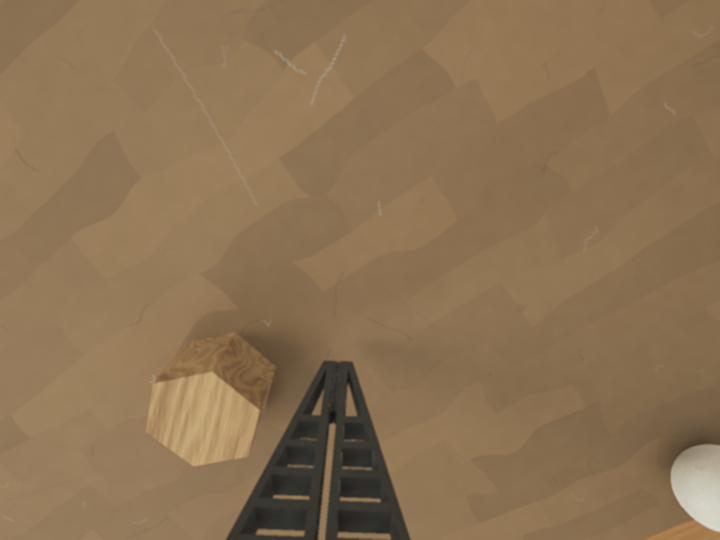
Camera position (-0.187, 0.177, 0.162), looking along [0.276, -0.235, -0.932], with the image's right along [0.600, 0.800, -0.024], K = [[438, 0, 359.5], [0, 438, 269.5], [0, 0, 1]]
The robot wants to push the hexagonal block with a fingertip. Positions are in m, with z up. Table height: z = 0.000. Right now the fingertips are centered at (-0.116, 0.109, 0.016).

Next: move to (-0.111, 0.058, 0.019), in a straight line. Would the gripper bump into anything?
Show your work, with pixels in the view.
Path of the gripper's tip: (338, 367) to (248, 442)
Height above the table: 0.016 m to 0.019 m
After 0.032 m, a finger hits the hexagonal block at (254, 430).
Answer: Yes
